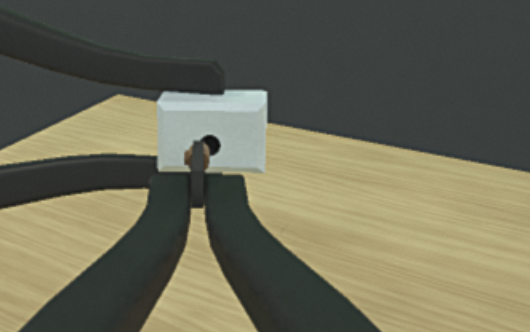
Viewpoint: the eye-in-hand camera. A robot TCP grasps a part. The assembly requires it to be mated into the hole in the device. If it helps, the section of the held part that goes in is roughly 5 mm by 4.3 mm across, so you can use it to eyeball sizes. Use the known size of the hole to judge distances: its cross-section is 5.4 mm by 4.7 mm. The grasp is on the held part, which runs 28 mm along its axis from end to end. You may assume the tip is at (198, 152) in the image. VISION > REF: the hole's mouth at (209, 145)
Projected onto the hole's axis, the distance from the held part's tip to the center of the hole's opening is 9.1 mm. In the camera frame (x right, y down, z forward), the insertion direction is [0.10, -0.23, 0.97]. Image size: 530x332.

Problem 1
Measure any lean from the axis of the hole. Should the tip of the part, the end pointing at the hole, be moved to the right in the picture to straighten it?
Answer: Yes
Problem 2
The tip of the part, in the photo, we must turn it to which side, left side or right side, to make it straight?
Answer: right
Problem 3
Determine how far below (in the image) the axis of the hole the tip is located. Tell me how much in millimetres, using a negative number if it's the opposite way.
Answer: -1
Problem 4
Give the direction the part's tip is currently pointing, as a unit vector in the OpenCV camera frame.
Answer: [0.03, -0.23, 0.97]
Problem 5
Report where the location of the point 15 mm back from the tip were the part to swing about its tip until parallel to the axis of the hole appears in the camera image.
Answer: (192, 170)
